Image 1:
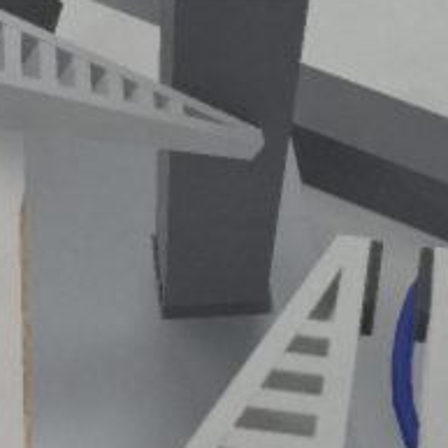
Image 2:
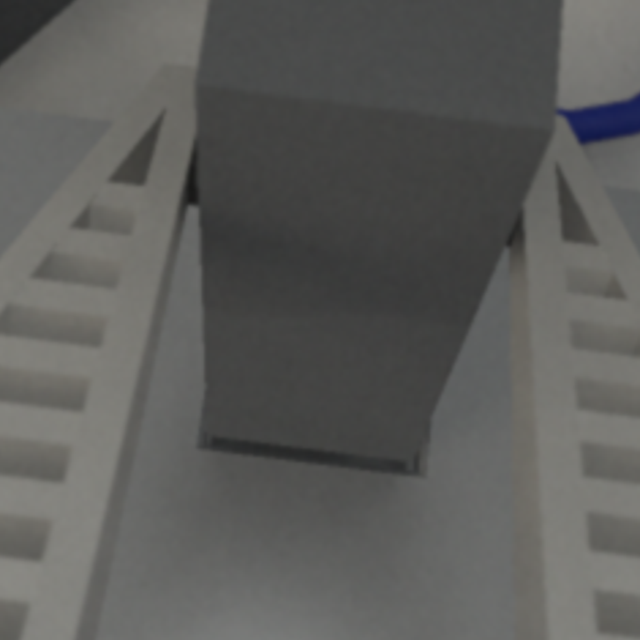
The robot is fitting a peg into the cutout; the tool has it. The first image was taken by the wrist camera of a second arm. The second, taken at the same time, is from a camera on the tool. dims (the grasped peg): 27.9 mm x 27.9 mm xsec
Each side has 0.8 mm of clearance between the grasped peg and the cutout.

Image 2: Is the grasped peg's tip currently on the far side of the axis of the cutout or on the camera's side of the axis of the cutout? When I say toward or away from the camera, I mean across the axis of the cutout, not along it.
camera's side

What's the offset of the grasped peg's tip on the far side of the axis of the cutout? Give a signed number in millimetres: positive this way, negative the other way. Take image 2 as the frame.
-0.7

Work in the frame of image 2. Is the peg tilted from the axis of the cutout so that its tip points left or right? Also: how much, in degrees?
0.2° right
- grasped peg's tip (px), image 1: (210, 264)
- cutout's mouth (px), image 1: (212, 273)
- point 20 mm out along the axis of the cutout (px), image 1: (215, 225)
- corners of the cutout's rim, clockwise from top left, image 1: (154, 235), (256, 231), (271, 311), (163, 317)
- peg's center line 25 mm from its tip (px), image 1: (215, 203)
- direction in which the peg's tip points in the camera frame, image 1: [-0.16, 0.61, 0.78]
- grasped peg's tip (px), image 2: (321, 350)
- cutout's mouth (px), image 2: (324, 353)
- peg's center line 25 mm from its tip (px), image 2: (332, 287)
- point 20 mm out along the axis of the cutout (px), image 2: (334, 304)
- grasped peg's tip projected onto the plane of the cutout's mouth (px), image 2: (320, 356)
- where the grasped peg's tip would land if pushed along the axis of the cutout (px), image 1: (209, 271)

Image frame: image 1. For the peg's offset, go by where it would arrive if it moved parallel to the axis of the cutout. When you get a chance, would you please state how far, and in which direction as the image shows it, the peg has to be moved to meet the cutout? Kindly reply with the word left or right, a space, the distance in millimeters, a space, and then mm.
right 0.7 mm

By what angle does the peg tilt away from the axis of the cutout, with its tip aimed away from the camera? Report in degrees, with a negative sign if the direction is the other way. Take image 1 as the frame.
-0.2
